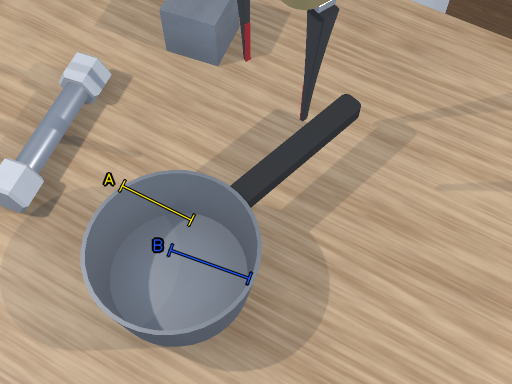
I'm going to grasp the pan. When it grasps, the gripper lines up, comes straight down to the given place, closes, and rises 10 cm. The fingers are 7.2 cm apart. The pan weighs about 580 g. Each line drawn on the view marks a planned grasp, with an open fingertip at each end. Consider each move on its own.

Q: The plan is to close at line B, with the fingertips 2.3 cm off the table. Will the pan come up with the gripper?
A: No

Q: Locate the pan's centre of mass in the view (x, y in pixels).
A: [185, 257]

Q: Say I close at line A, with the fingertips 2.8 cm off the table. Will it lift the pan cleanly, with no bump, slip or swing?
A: No.
